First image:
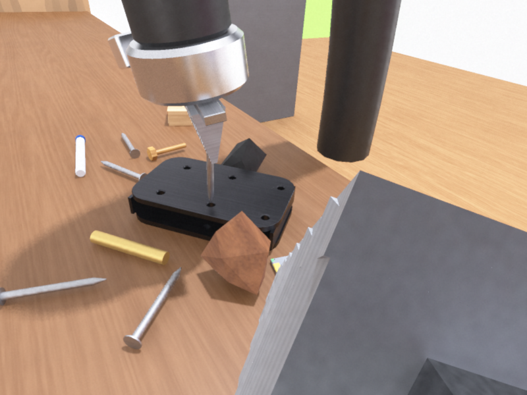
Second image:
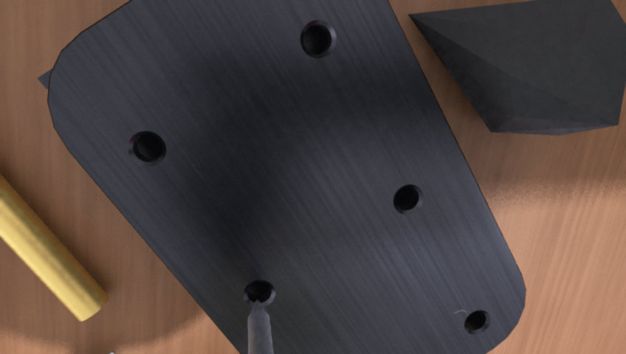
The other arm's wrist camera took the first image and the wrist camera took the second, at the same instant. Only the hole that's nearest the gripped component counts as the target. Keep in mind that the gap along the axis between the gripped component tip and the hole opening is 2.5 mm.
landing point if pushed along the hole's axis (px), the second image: [257, 296]
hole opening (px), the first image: [211, 204]
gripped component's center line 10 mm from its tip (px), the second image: [258, 323]
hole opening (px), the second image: [259, 294]
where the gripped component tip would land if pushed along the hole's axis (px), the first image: [210, 204]
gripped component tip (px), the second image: [257, 301]
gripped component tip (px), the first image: [210, 202]
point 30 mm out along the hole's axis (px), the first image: [209, 174]
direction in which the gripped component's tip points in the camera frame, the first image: [-0.07, 0.82, 0.57]

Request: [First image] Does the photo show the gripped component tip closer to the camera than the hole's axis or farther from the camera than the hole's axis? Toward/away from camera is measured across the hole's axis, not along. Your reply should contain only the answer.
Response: closer

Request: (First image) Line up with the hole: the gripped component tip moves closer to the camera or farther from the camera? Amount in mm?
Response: 0.9 mm farther

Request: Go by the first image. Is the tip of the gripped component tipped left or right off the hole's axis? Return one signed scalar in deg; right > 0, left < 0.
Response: -1
